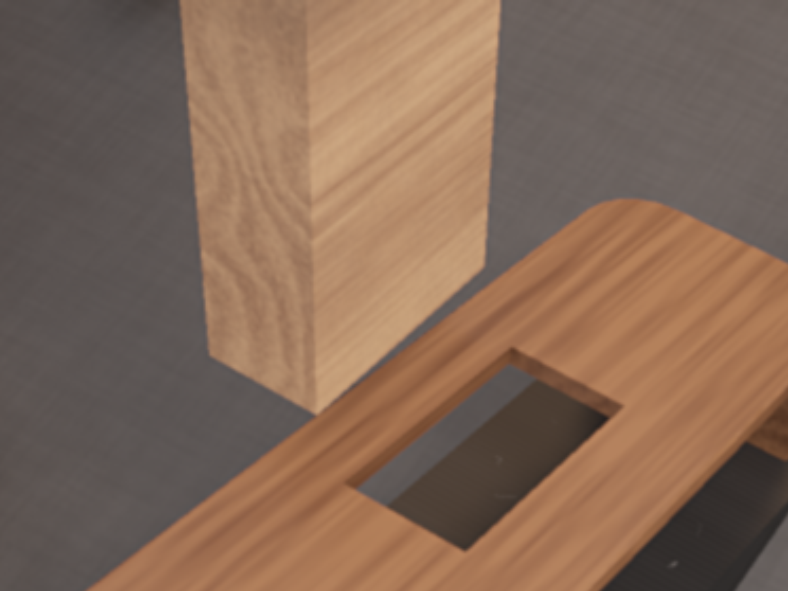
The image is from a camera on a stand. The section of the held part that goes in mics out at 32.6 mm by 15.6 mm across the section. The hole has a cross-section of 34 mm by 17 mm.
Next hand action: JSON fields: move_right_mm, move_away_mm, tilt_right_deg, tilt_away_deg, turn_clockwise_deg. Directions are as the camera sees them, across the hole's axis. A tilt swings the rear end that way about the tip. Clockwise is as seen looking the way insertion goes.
{"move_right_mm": 18.0, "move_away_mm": -13.7, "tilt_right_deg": 3, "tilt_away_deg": 5, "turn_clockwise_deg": 0}

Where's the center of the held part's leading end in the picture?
(351, 309)

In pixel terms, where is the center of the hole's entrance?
(490, 443)

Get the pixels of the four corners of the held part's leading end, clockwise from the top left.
(209, 355), (382, 214), (483, 266), (317, 414)

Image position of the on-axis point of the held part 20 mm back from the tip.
(350, 176)

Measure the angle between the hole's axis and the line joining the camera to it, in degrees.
49.3

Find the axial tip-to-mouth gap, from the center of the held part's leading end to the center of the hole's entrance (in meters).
0.007

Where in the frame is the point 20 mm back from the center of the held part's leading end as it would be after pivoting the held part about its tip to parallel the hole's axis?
(362, 168)

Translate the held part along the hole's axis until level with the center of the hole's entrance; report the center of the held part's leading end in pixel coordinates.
(348, 352)
